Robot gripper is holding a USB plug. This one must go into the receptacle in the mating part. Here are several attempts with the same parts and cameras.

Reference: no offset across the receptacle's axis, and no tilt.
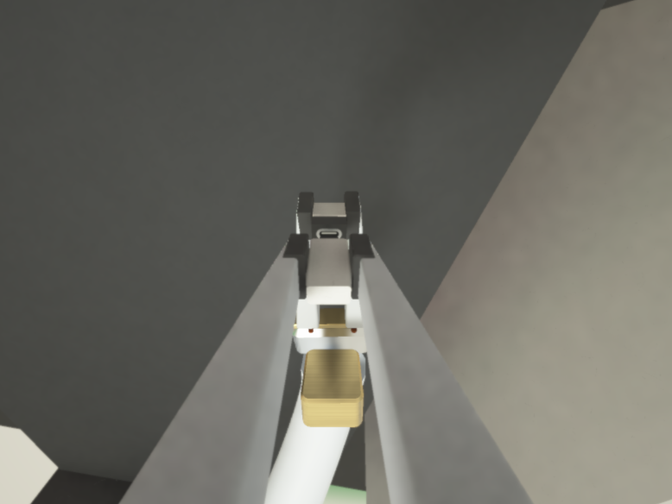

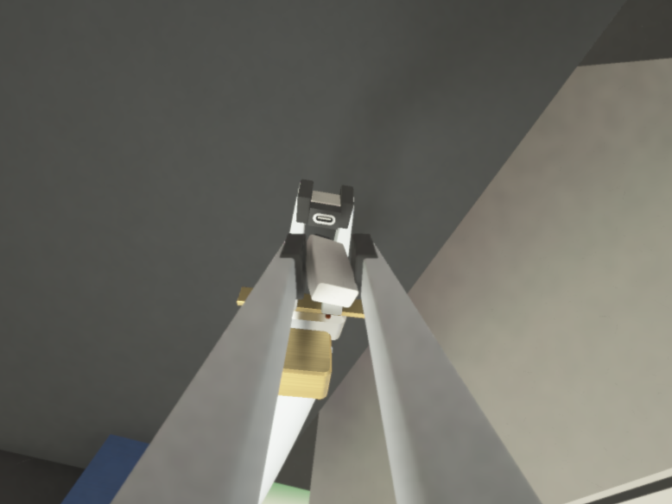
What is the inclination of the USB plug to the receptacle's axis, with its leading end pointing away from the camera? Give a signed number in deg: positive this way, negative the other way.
0

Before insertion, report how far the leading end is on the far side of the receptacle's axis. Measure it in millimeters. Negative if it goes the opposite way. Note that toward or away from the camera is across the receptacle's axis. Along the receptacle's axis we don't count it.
-1.3

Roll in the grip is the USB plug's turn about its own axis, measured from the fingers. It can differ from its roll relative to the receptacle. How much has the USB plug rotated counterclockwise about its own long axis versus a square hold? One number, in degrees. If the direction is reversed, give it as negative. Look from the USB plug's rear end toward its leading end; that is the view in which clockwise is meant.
-23

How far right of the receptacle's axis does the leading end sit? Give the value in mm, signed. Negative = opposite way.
-0.8

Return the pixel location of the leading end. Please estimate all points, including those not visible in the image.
(321, 237)

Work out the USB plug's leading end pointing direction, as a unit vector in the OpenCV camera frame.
[-0.16, -0.55, 0.82]

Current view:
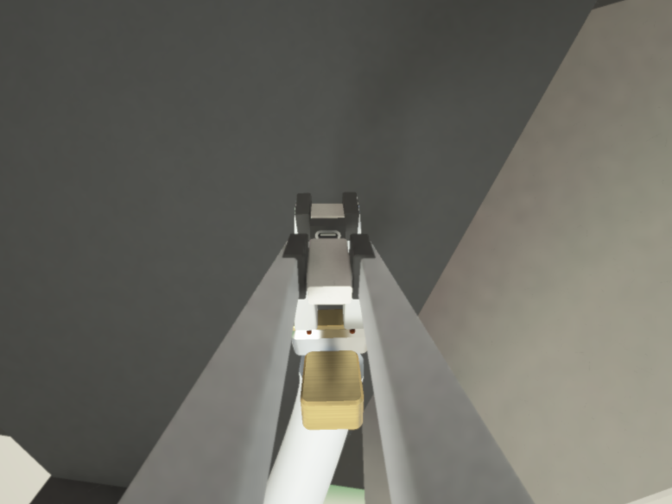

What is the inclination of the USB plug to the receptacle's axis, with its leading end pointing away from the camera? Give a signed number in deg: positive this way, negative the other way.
0

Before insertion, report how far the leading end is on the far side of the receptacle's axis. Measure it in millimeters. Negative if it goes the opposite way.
0.0

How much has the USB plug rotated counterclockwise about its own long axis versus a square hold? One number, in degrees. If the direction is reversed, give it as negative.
0

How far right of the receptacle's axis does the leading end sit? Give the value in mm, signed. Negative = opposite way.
0.0

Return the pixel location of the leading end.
(328, 237)

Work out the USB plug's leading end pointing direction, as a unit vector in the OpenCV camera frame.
[-0.03, -0.54, 0.84]
